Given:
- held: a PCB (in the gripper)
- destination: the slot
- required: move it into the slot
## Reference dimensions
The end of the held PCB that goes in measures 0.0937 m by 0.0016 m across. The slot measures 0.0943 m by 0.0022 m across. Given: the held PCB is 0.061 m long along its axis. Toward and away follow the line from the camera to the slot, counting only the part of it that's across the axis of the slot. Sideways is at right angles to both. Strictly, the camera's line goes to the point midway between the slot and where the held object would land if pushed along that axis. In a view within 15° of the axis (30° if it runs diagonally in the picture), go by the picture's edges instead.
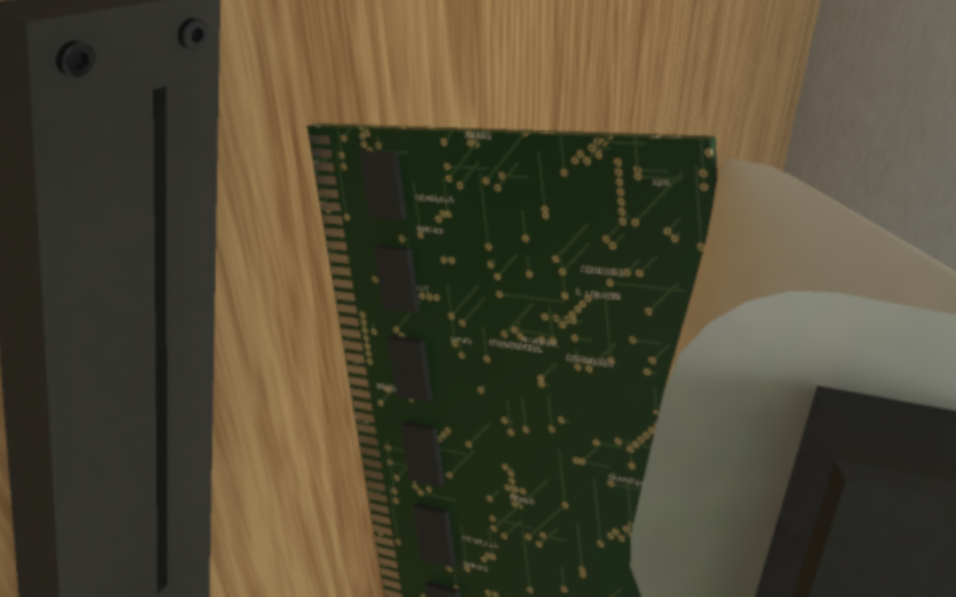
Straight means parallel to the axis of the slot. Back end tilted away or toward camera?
toward
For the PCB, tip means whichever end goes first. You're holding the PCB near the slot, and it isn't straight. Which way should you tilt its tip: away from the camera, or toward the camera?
toward
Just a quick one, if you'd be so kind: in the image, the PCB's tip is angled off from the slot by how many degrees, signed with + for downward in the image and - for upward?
+8°
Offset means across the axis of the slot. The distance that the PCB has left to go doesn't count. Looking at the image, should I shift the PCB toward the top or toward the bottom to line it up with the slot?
Shift it toward the bottom of the image.
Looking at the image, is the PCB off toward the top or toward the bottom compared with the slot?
It's off toward the top of the image.
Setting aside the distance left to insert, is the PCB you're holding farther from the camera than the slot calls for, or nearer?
Farther
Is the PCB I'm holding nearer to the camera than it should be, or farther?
It's farther than it should be.
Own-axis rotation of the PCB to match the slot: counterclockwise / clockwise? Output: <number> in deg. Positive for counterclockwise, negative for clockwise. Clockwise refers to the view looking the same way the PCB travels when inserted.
1
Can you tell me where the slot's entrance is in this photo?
(161, 367)
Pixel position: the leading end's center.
(357, 417)
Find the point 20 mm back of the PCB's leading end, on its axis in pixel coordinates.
(465, 438)
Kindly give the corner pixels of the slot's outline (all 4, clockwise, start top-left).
(153, 101), (166, 98), (167, 577), (157, 586)
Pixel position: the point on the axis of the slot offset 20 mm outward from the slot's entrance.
(265, 411)
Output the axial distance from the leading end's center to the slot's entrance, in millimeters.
32.3 mm
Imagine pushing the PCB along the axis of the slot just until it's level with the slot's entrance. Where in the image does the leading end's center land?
(190, 347)
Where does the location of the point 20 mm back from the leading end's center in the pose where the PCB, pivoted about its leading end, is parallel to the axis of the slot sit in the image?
(470, 464)
